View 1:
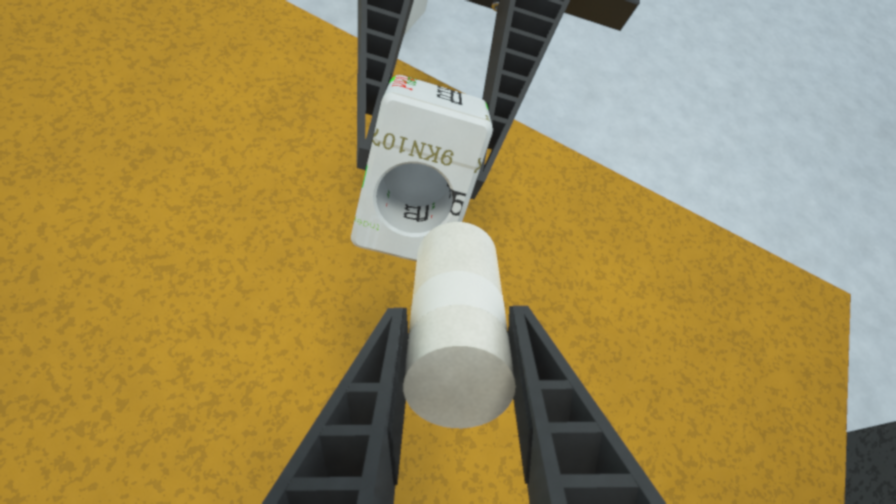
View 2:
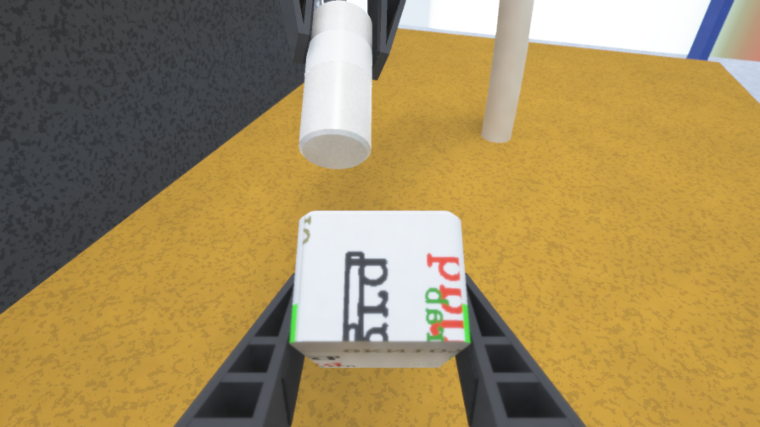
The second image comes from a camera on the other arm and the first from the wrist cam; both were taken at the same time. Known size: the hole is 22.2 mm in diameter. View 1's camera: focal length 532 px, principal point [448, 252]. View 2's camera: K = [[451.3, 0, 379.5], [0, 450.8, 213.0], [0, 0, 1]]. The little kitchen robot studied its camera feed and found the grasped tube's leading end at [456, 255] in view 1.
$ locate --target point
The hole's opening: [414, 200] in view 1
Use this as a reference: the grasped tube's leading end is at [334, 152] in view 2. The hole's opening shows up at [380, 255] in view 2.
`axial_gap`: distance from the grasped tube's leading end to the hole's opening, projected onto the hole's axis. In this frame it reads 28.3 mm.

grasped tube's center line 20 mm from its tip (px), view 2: [337, 92]
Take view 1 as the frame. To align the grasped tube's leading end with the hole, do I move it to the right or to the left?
left
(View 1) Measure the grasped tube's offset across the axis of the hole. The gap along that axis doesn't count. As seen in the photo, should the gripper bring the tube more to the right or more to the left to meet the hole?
It should bring it more to the left.
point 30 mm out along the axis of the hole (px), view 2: [380, 150]
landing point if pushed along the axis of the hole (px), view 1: [455, 206]
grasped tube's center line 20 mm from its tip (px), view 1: [457, 302]
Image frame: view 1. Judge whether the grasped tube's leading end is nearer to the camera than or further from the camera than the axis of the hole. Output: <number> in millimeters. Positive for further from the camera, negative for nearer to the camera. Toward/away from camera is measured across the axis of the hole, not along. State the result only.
1
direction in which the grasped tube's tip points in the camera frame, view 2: [0.00, 0.91, -0.41]
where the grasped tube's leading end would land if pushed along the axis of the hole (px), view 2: [330, 253]
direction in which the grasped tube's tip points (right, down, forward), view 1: [0.01, -0.50, 0.87]
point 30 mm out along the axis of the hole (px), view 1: [407, 251]
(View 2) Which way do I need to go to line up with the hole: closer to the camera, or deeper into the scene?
Deeper into the scene.
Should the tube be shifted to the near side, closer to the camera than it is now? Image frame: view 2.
No
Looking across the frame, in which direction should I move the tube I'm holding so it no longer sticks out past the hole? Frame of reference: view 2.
To the right.
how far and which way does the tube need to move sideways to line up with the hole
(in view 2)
12 mm right
